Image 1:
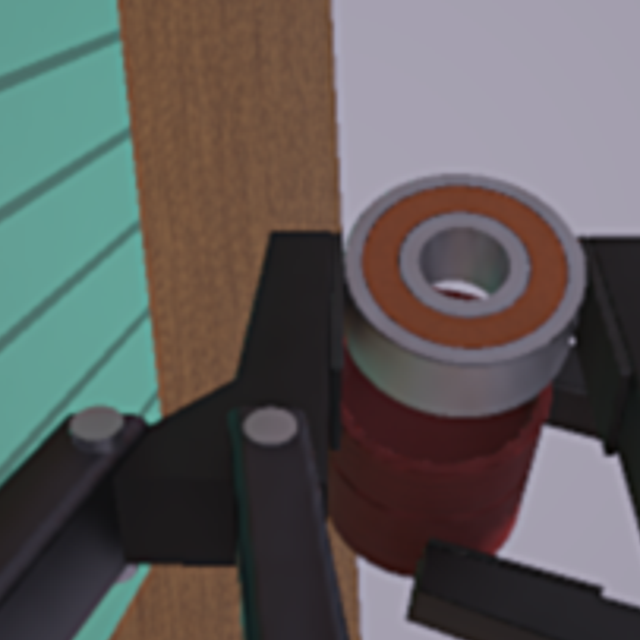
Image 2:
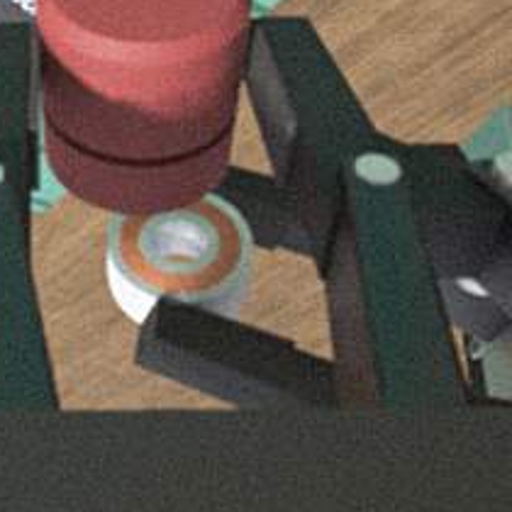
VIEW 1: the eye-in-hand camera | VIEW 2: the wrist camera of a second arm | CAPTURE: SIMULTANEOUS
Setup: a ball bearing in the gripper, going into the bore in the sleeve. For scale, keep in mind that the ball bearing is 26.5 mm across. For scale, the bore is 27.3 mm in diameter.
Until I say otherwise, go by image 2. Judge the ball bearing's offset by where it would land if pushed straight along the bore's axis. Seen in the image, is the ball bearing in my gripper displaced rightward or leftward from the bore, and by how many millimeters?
Rightward, 8.6 mm
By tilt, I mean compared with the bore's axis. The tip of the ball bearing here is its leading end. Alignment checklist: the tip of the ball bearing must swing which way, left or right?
right
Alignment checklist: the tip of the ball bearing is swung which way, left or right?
left
